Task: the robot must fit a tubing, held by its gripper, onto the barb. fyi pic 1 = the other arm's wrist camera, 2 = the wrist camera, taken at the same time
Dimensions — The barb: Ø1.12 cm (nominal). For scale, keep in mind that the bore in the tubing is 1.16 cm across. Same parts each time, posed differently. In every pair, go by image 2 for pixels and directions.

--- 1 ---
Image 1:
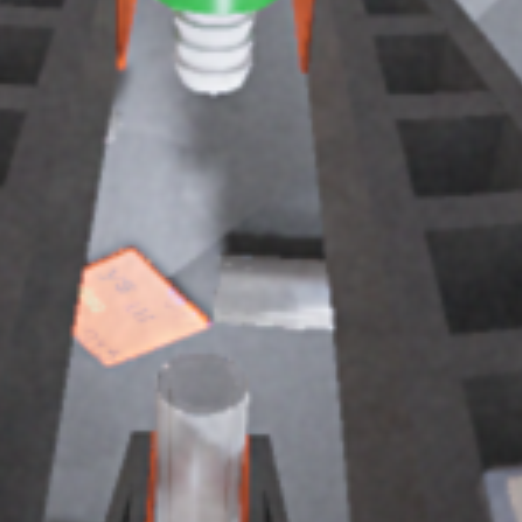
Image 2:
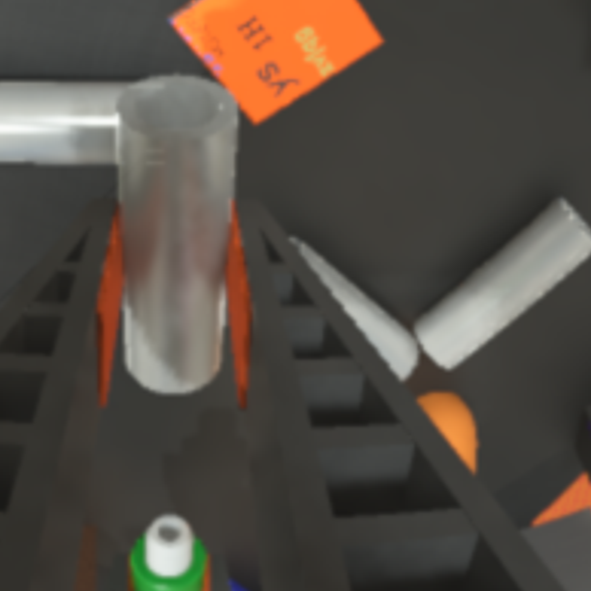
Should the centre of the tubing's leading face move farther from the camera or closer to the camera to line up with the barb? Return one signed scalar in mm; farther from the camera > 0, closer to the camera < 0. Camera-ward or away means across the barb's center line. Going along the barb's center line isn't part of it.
0.0

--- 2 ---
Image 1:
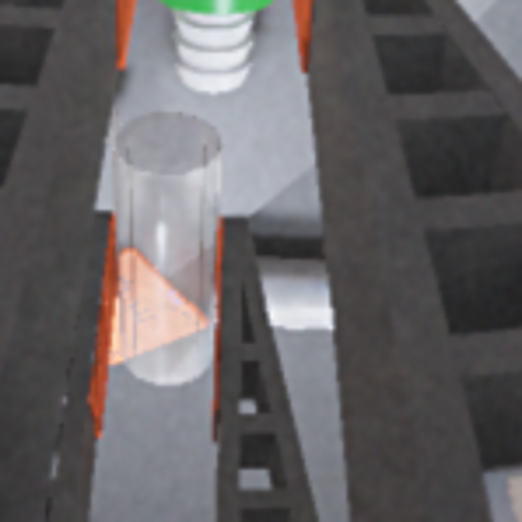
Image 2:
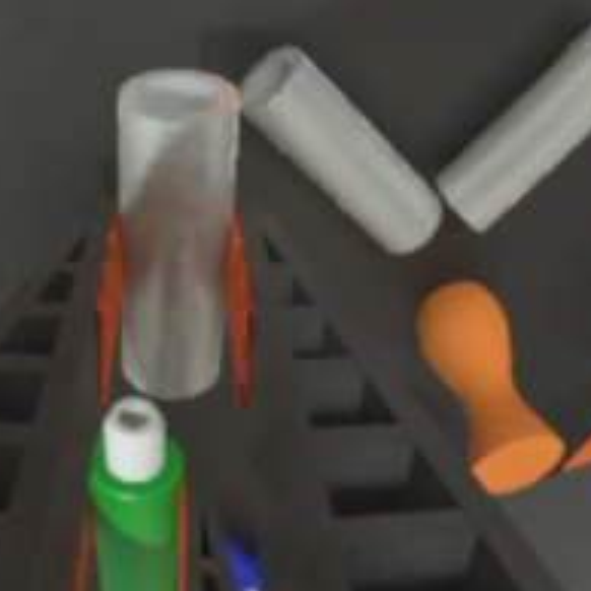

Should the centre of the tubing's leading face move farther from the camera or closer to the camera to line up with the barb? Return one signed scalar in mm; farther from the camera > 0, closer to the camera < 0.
-1.7

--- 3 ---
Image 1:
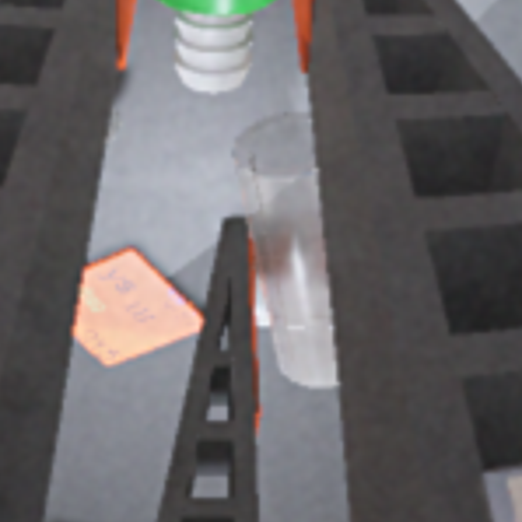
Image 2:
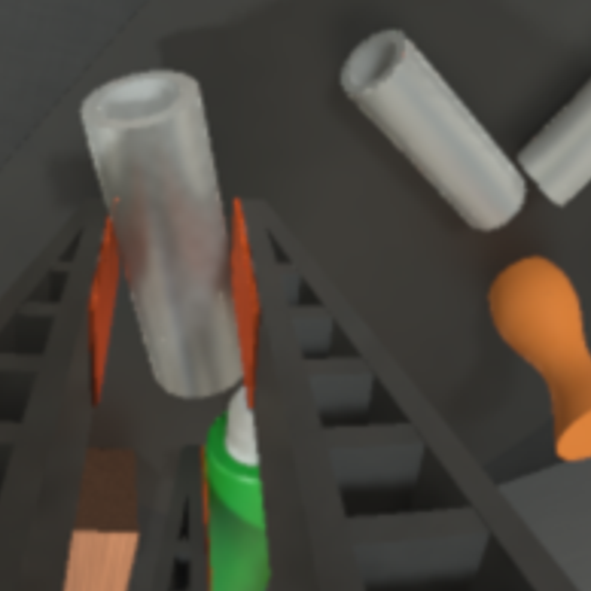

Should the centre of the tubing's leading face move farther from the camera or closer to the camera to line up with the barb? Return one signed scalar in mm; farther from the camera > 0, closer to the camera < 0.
+2.0

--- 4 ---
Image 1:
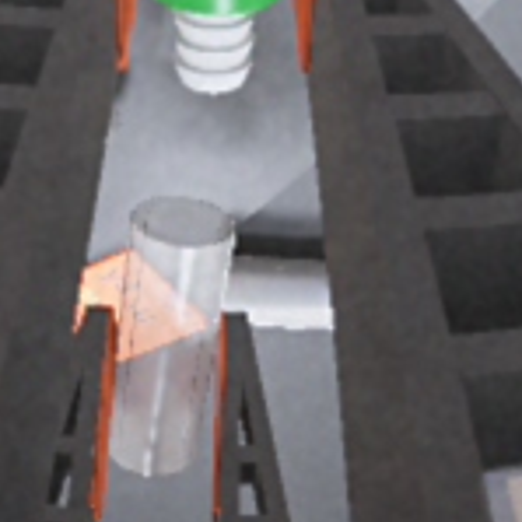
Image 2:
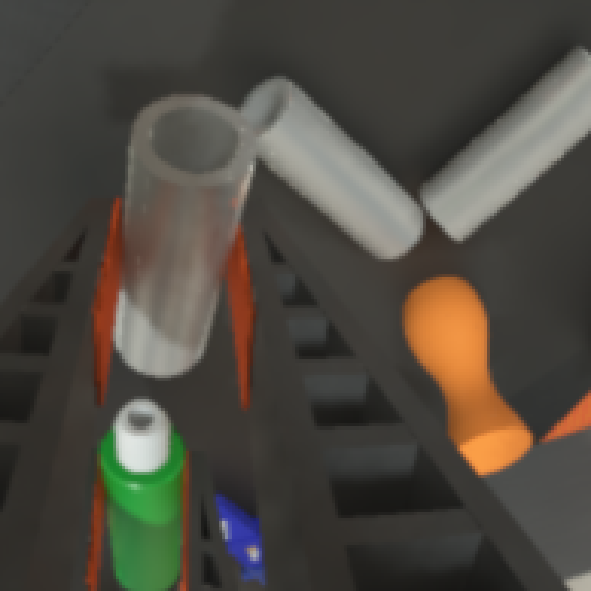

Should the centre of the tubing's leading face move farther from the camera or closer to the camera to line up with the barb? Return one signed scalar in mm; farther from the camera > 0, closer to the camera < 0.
-0.6

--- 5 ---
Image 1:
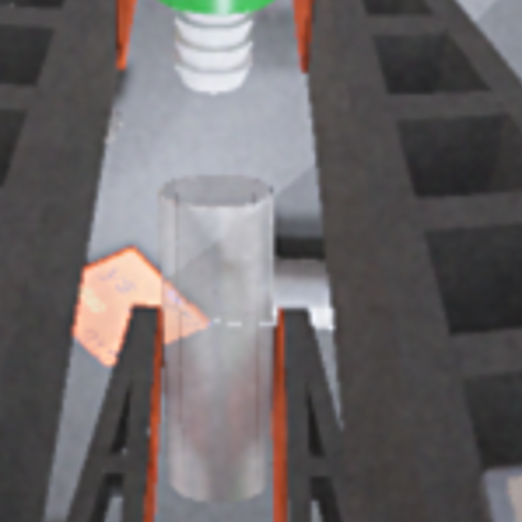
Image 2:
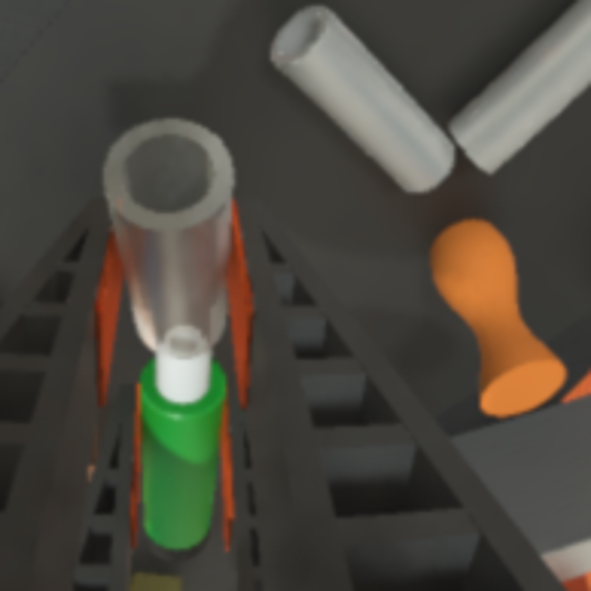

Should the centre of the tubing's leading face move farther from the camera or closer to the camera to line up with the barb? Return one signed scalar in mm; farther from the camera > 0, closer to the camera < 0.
+6.0
